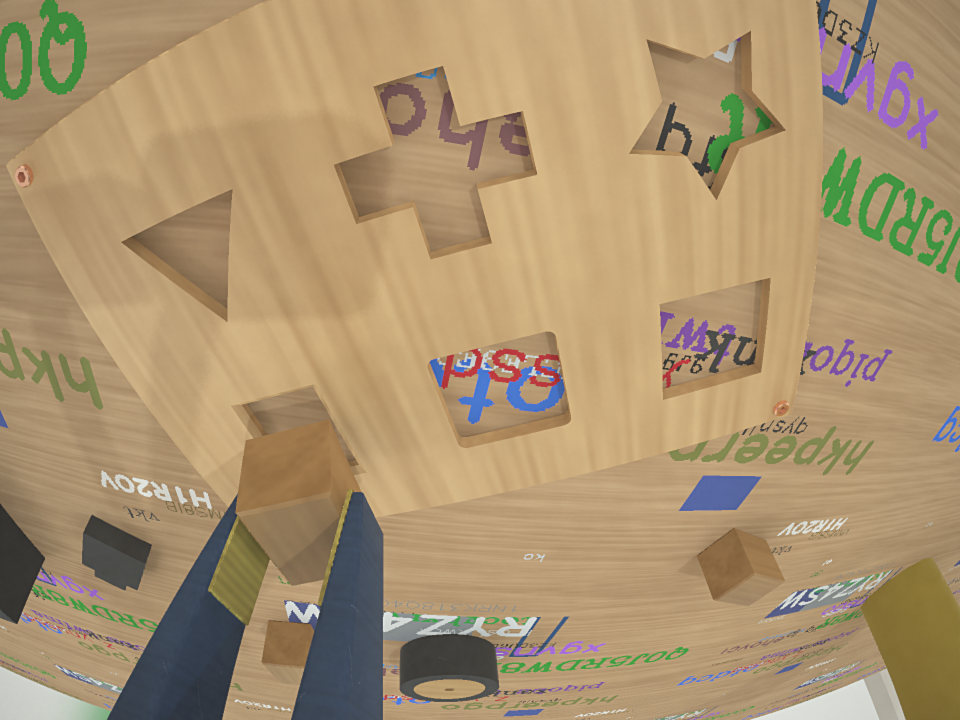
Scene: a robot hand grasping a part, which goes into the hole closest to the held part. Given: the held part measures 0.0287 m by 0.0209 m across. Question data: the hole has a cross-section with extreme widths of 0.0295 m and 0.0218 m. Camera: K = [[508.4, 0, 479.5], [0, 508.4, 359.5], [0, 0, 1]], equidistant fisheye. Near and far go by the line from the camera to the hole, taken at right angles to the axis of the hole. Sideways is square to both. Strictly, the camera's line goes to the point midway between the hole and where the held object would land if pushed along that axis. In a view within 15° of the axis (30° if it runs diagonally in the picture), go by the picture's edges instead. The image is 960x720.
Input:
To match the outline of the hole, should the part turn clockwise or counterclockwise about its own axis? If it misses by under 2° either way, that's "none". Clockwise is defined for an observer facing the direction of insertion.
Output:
counterclockwise
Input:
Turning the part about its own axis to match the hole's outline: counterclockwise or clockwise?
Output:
counterclockwise
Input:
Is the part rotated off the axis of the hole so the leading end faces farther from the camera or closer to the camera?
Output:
farther
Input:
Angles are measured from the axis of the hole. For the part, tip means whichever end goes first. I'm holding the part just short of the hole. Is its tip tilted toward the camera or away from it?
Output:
Away from the camera.
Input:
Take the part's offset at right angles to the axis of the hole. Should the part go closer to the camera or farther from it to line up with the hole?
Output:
Farther
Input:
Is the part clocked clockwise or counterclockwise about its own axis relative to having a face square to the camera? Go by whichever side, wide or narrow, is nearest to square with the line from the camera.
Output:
counterclockwise
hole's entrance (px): (300, 441)
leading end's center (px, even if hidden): (308, 470)
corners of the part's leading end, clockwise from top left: (250, 439), (327, 420), (361, 496), (292, 512)
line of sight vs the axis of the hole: 47.3°
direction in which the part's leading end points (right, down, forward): [-0.24, -0.54, 0.80]
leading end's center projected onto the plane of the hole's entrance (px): (316, 435)
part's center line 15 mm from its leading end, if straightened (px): (297, 518)
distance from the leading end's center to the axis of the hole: 5 mm
